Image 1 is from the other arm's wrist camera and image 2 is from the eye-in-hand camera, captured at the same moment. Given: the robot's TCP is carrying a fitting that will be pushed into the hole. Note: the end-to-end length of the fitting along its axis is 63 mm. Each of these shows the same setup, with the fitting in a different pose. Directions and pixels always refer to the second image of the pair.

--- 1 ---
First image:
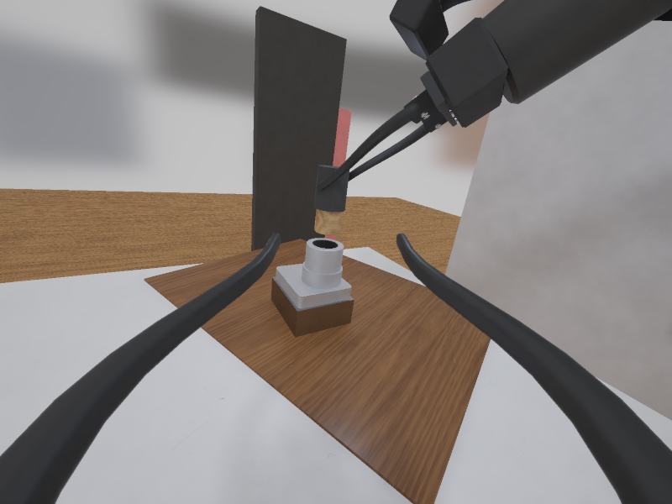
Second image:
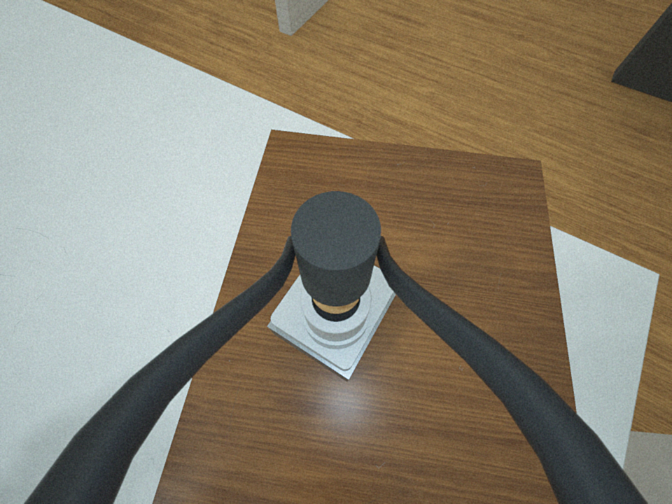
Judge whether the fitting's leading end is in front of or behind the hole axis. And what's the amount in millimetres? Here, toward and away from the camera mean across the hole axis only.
0.0 mm

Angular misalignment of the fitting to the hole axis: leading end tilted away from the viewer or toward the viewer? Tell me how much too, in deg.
0 deg
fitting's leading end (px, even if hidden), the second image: (335,289)
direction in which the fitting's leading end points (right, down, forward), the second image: [0.00, 0.42, 0.91]
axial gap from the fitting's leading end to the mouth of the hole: 13.4 mm

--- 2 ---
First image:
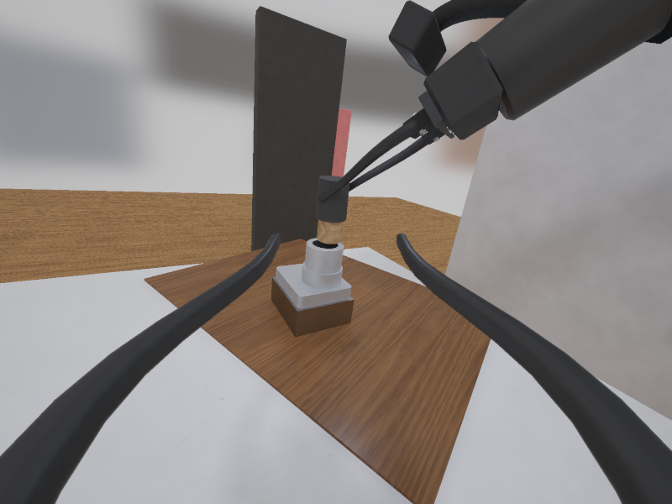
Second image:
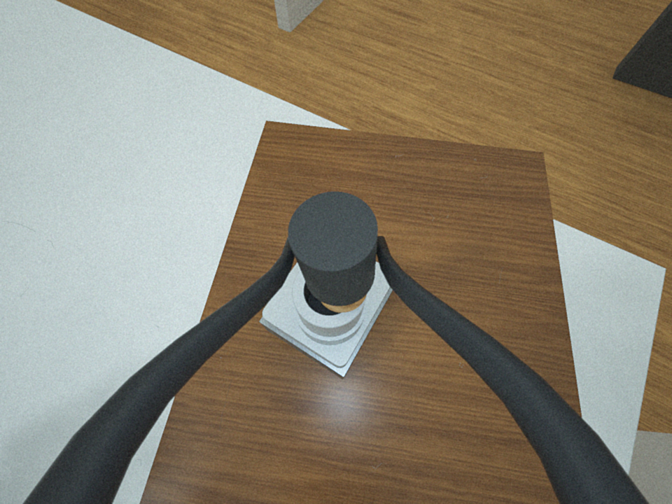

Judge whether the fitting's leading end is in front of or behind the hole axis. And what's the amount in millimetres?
in front, 0.2 mm

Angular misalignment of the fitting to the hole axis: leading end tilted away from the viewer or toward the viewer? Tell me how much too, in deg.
0 deg
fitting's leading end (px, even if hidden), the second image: (342,288)
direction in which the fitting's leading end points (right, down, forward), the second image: [0.07, 0.41, 0.91]
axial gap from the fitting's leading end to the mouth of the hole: 3.3 mm

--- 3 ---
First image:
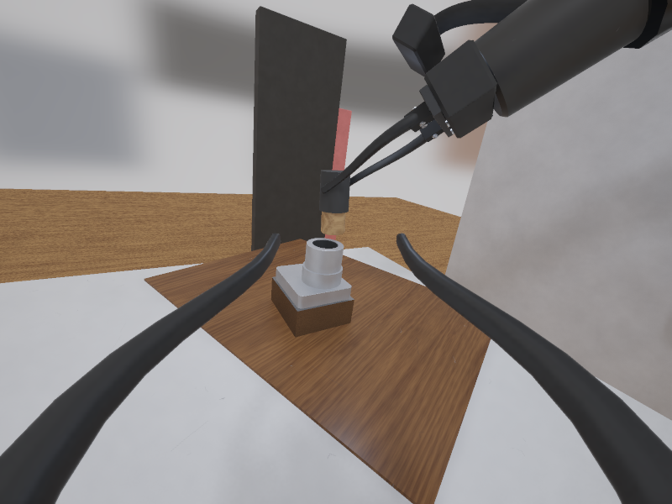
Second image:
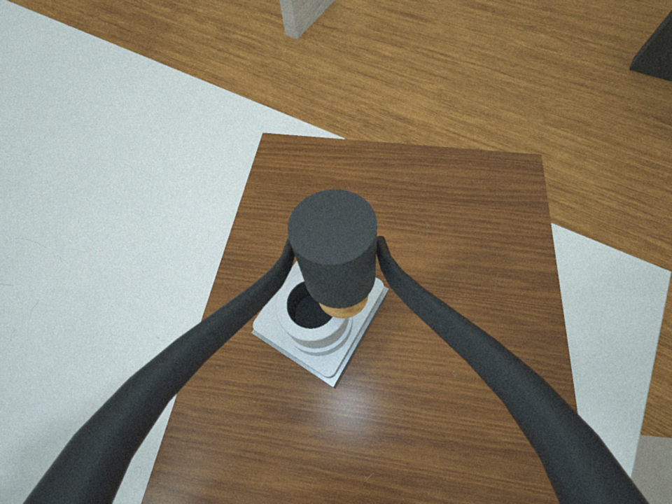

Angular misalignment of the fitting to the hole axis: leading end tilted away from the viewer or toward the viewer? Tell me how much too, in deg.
toward, 4 deg
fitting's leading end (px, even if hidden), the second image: (343,294)
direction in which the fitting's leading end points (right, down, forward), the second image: [0.08, 0.48, 0.87]
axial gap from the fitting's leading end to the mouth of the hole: 8.9 mm

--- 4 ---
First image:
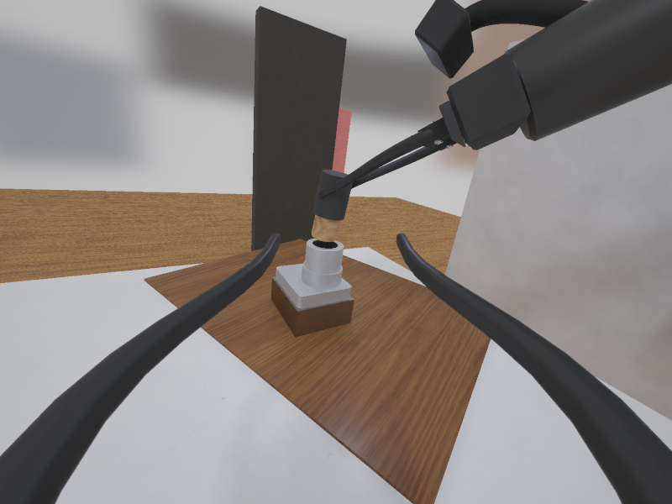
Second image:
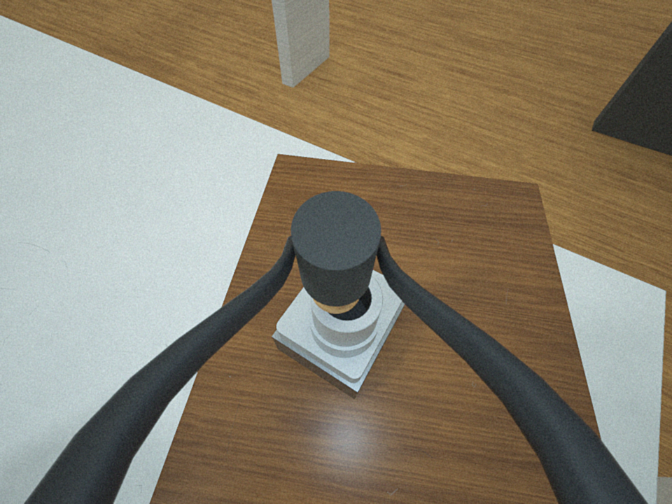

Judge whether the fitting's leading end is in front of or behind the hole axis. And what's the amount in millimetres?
in front, 0.7 mm

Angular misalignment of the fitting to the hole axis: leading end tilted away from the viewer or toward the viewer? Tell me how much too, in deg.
away, 8 deg
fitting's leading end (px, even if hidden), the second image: (335,289)
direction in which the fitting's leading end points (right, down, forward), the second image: [0.00, 0.42, 0.91]
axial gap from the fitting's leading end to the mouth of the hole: 9.1 mm
